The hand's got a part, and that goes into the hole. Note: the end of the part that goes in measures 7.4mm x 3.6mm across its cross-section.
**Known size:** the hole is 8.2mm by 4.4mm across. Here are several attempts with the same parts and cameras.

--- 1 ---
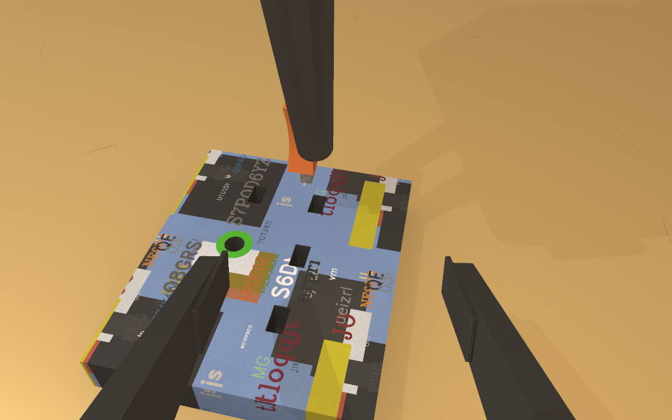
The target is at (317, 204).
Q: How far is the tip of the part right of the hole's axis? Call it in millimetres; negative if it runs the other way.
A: -2.8
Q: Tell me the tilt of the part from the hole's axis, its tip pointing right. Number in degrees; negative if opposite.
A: 1
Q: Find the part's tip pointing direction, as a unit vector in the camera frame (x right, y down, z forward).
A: [-0.02, 0.65, 0.76]

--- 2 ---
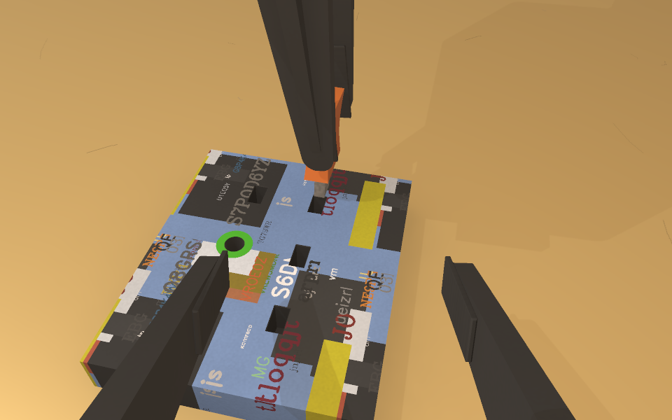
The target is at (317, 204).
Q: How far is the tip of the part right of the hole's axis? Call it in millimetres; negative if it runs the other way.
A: 1.3
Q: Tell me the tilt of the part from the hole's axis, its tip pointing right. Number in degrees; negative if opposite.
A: -2
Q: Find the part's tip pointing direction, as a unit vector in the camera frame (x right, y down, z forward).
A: [-0.05, 0.78, 0.63]

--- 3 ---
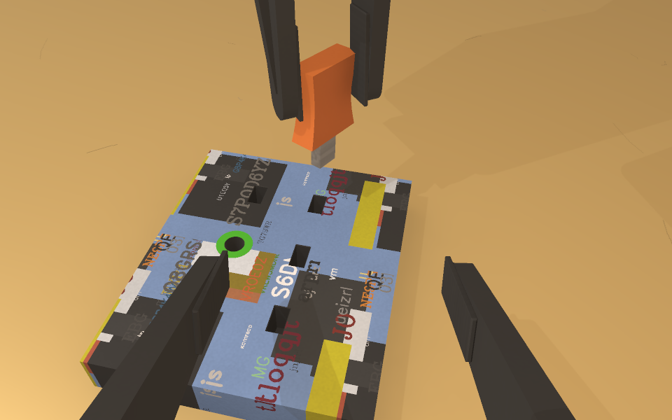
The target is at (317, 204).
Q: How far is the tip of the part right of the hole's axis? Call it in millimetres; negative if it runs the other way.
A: 1.7
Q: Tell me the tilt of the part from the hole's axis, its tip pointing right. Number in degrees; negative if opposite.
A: 0
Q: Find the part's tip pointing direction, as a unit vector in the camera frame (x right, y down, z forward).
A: [-0.04, 0.75, 0.66]

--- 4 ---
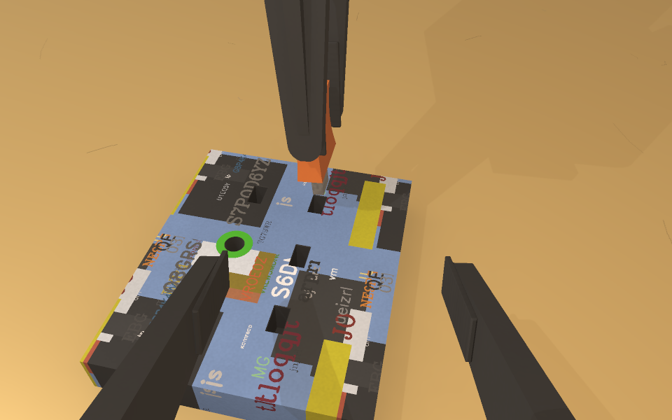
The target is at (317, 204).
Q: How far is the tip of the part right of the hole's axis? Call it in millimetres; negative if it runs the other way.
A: 1.1
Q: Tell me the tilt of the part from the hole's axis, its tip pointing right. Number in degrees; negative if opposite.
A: 6
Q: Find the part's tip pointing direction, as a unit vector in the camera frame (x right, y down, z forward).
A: [0.08, 0.72, 0.69]

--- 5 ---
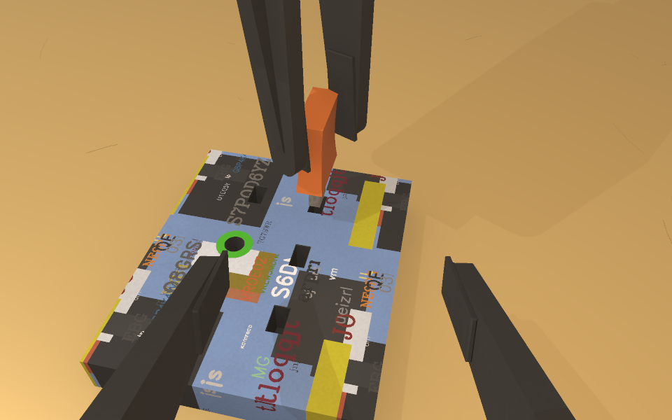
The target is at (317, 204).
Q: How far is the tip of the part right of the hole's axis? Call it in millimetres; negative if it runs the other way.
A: -0.1
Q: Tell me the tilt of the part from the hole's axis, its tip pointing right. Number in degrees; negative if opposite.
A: 0
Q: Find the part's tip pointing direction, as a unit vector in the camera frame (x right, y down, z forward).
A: [-0.03, 0.71, 0.70]

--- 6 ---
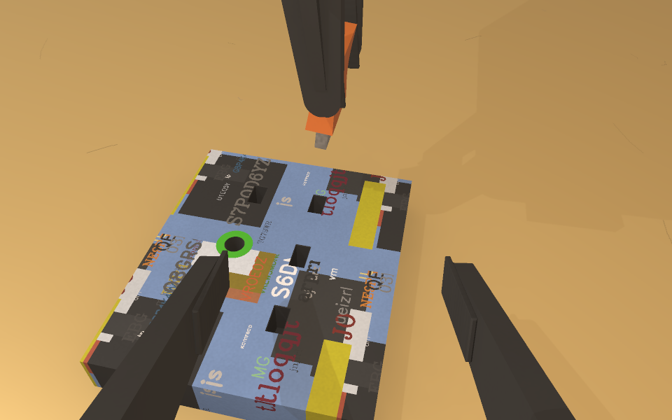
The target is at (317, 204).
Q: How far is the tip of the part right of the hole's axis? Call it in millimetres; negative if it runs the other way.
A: 1.5
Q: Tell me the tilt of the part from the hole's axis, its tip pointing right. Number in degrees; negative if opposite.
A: -5
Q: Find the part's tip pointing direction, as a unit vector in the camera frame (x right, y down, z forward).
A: [-0.11, 0.68, 0.72]

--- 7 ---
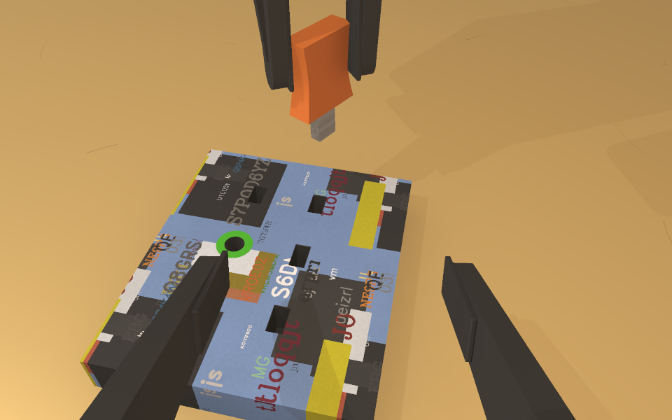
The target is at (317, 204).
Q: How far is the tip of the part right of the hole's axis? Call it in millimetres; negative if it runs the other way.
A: 1.7
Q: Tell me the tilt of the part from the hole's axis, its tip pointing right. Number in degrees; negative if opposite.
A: 3
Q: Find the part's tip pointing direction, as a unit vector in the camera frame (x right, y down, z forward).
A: [0.02, 0.72, 0.69]

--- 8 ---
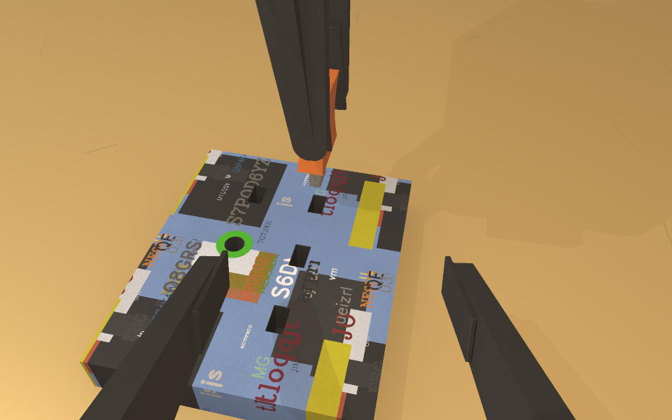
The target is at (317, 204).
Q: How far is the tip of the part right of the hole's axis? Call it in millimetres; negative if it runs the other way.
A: 0.0
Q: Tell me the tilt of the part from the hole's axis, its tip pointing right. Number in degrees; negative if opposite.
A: 0
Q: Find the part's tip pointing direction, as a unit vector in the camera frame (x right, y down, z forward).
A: [-0.03, 0.71, 0.70]
